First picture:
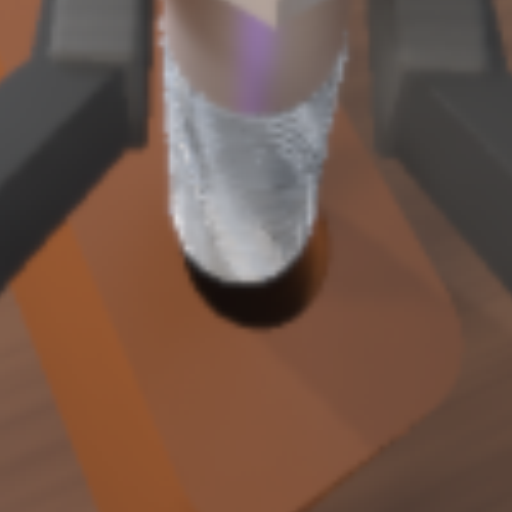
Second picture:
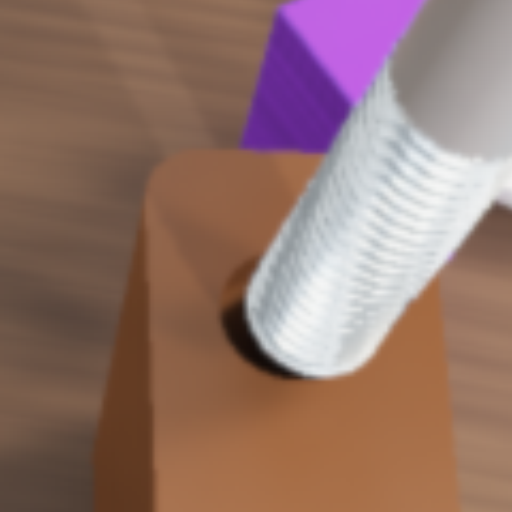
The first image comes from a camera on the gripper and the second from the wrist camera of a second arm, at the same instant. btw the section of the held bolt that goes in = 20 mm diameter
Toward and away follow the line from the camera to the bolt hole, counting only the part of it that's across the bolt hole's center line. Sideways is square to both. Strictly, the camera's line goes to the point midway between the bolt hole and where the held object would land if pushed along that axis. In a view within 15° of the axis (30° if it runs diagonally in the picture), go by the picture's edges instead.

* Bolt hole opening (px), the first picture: [255, 239]
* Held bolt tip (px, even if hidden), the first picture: [242, 202]
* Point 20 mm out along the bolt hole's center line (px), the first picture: [279, 196]
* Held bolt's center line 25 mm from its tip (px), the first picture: [246, 141]
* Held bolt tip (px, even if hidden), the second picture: [312, 313]
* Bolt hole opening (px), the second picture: [292, 314]
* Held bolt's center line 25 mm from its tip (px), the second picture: [366, 235]
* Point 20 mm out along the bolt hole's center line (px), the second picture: [317, 245]
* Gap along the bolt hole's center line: 0.007 m
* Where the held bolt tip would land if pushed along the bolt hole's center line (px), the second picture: [302, 337]
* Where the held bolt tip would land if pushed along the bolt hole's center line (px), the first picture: [234, 218]
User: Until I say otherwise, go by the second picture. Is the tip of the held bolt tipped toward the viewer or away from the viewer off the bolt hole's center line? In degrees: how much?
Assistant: 1 degree away
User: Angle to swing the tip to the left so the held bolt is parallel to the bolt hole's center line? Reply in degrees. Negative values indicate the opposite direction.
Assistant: -7
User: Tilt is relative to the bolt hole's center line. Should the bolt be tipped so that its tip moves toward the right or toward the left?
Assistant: Its tip should move toward the right.
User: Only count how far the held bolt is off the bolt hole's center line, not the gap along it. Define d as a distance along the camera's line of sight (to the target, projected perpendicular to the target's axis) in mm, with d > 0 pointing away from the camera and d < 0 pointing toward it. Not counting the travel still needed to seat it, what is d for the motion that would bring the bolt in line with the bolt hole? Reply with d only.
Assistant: 3
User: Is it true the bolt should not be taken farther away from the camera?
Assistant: No
